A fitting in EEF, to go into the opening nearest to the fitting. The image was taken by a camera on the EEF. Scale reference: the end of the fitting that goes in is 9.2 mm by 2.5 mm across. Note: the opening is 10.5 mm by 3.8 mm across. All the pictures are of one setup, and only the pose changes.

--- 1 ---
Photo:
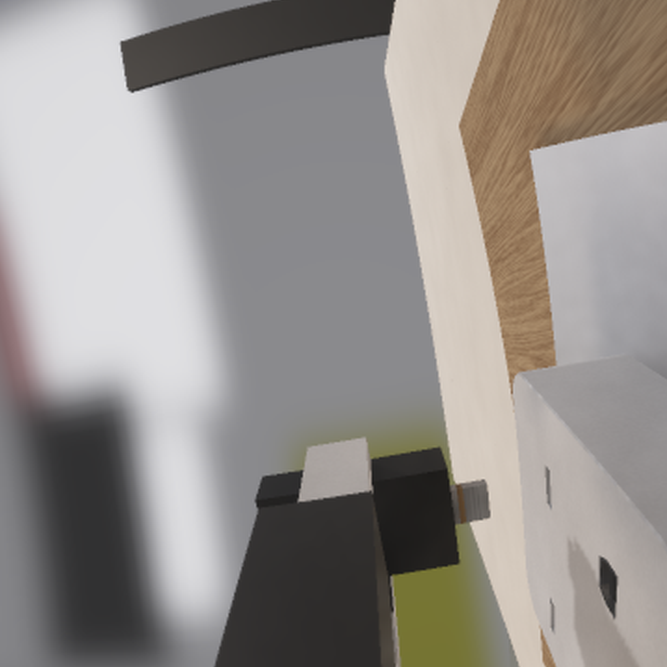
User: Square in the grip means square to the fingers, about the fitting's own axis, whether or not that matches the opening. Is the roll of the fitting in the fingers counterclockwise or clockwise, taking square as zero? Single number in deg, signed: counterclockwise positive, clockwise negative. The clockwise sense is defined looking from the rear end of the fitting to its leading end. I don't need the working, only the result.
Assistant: 0
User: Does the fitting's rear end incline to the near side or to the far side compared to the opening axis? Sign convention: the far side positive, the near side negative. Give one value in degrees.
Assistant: 0
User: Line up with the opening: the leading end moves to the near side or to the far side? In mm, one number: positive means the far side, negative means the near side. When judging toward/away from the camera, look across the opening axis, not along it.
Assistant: 0.0
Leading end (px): (488, 498)
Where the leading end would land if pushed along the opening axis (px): (548, 486)
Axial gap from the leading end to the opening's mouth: 14.6 mm

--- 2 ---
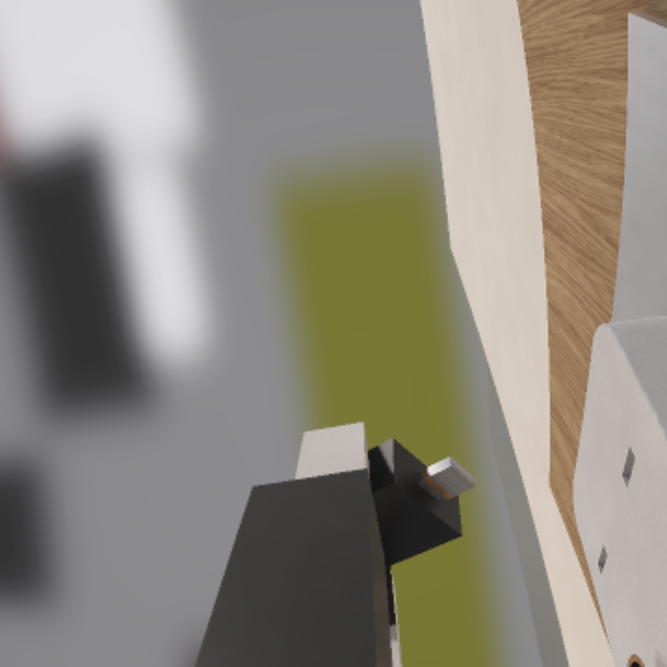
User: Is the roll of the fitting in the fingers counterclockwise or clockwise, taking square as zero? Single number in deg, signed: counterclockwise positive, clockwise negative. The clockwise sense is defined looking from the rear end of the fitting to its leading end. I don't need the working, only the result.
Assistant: -28
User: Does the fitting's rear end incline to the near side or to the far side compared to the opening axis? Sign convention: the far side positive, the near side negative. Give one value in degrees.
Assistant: 27
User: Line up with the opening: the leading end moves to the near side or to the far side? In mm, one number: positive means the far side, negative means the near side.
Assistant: 3.8
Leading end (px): (463, 471)
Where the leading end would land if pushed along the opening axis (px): (630, 445)
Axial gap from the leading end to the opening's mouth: 37.2 mm
